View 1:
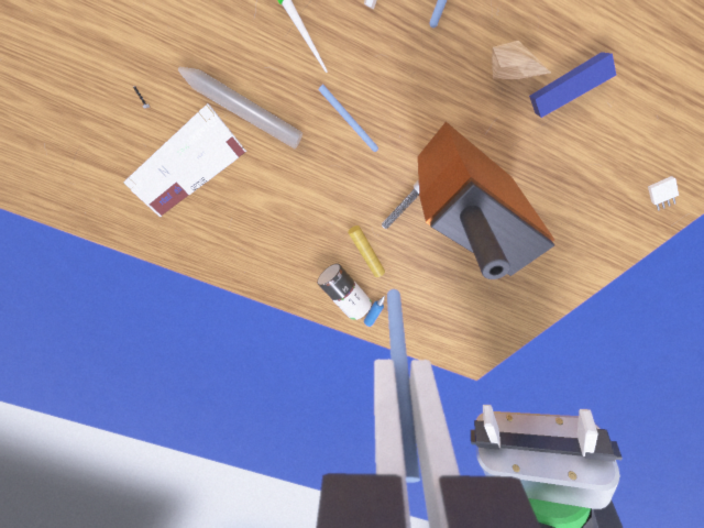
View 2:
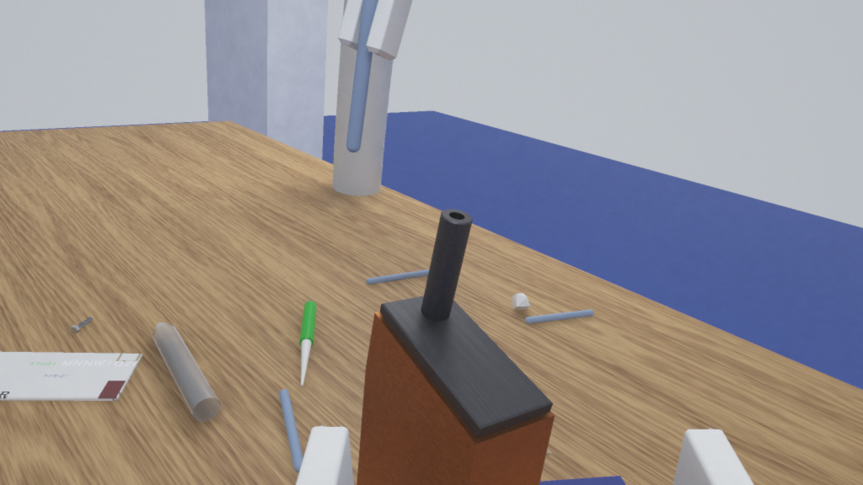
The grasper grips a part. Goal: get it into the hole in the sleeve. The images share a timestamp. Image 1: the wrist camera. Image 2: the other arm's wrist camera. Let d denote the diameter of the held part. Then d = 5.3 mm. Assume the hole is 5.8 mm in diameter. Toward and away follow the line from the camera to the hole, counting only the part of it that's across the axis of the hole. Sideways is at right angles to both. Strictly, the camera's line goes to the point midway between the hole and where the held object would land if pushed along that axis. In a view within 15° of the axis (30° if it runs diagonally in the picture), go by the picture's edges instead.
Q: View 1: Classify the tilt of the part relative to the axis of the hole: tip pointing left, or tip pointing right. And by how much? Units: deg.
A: 0°

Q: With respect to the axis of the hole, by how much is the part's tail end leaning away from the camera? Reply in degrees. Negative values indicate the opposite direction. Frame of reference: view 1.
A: 0

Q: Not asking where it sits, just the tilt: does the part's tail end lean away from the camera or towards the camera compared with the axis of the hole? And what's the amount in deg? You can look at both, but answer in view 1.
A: 0°

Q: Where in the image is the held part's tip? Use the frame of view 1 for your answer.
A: (393, 290)

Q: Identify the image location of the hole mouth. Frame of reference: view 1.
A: (496, 270)

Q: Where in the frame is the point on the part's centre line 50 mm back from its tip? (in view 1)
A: (404, 422)

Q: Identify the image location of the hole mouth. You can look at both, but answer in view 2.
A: (456, 215)

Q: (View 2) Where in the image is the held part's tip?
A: (352, 151)

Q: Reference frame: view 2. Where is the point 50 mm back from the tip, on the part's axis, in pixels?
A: (369, 10)

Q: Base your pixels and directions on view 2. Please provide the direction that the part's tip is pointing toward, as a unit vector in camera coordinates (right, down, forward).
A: [-0.18, 0.87, 0.47]

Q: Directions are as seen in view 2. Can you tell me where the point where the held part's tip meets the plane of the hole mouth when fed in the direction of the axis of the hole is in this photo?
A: (349, 178)

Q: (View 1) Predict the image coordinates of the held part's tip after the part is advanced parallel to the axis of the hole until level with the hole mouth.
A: (391, 272)
